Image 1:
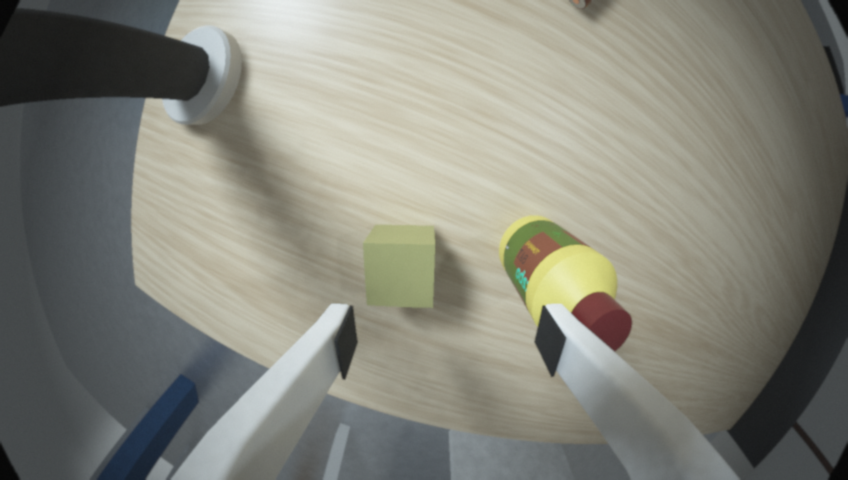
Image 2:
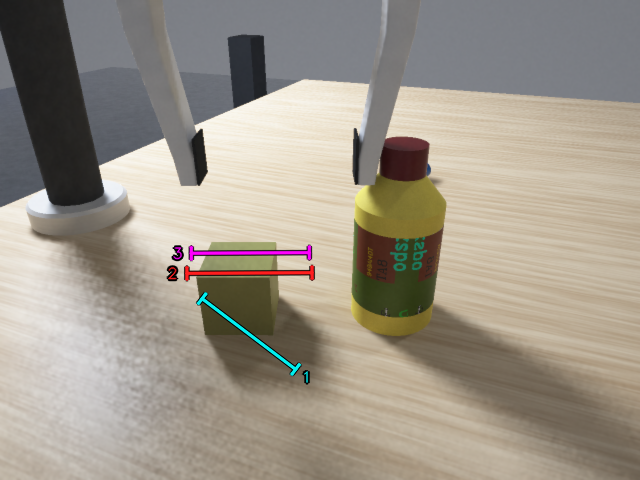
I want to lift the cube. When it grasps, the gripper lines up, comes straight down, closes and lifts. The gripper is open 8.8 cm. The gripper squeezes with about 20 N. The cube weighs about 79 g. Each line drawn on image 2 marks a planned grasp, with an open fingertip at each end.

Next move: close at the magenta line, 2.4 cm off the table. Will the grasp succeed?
No
